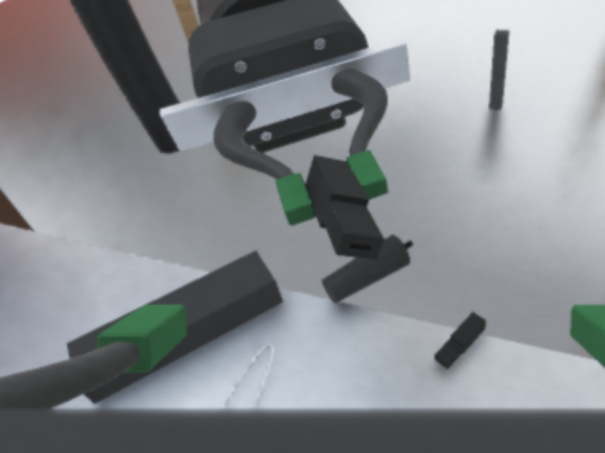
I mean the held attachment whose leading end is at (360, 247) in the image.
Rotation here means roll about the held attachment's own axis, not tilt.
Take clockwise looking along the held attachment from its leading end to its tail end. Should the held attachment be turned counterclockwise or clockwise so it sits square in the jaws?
Counterclockwise
